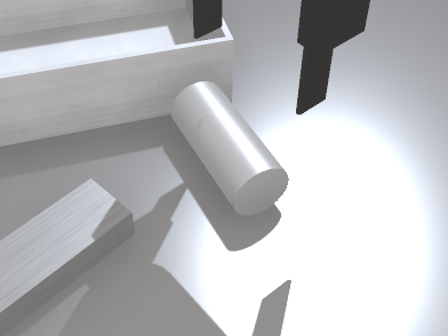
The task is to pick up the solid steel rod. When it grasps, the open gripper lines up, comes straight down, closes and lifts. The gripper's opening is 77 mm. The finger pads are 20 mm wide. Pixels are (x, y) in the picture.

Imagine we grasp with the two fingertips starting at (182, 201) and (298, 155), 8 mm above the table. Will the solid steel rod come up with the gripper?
Yes.
